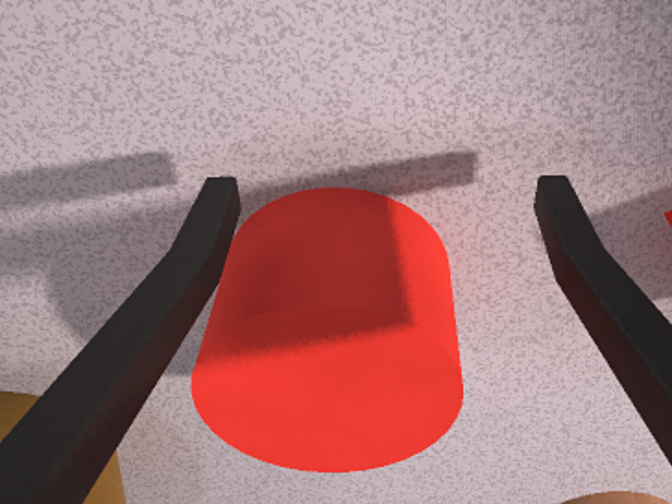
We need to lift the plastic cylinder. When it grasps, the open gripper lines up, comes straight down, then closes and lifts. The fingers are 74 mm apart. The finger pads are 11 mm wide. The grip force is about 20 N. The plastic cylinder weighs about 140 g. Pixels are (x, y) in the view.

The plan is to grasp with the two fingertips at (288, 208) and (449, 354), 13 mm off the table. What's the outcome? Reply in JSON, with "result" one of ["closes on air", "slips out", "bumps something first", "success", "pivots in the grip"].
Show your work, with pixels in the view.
Way in: clear.
The fingers overlap it by 30 mm from their tips.
Width at the pads: 64 mm
Once gripped, the pads press on it about 15° from head-on.
Weight: about 140 g
Center of mass: (334, 330), 14 mm horizontally from the middle of where it's gripped
The pads can hold that.
Answer: {"result": "success"}
